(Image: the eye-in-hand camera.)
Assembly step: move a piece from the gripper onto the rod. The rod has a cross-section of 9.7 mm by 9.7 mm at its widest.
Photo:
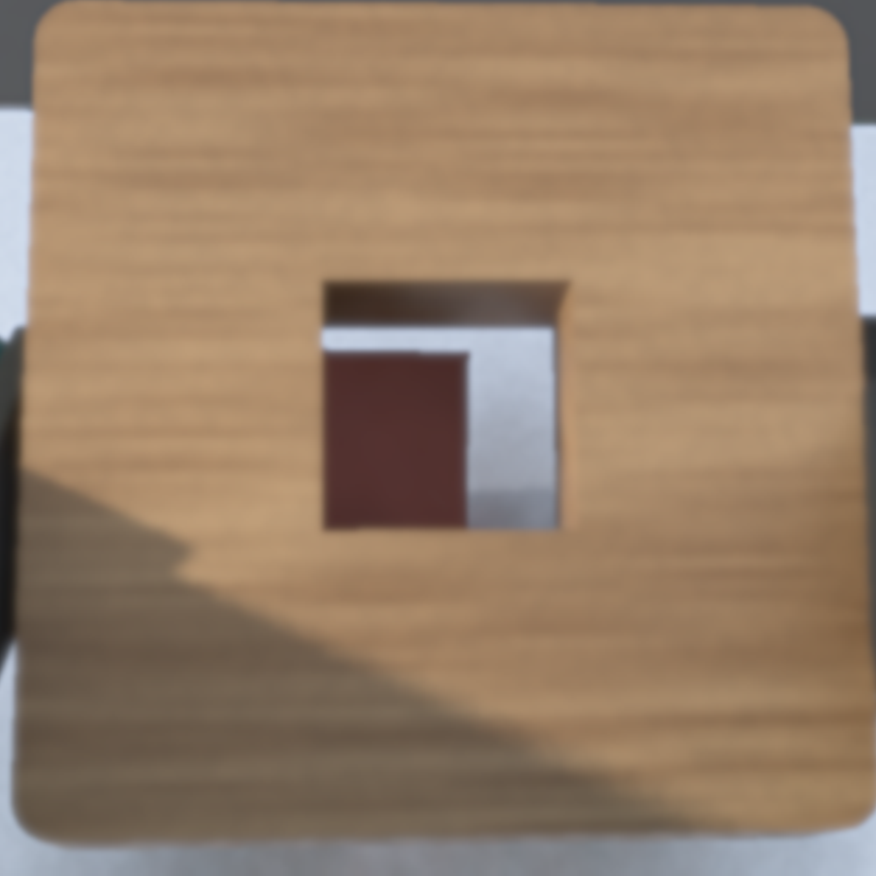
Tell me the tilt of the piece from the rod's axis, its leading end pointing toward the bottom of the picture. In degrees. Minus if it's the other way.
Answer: -1

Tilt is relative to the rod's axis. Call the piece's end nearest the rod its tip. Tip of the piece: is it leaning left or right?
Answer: Left.

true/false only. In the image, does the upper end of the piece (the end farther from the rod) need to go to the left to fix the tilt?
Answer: true

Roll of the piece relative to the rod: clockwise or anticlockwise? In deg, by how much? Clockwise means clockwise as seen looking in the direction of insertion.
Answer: anticlockwise, 1°

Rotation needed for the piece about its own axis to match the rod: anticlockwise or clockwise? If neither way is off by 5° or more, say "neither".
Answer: neither

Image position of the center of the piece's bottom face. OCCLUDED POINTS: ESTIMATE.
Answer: [438, 444]

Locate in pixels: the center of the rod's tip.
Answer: [371, 444]

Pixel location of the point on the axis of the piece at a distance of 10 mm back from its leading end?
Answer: [447, 408]

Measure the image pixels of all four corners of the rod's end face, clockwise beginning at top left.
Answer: [278, 348], [469, 351], [466, 542], [271, 539]

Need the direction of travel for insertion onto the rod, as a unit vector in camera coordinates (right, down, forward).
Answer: [-0.04, 0.28, 0.96]

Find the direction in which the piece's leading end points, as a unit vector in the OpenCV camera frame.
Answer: [-0.08, 0.27, 0.96]

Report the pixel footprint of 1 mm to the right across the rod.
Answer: 19.9

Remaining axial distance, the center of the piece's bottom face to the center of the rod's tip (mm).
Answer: Hard to tell from nearly end-on: probably 0 to 11 mm. A side view would settle it.

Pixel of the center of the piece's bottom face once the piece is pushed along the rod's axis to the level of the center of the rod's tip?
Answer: [438, 451]
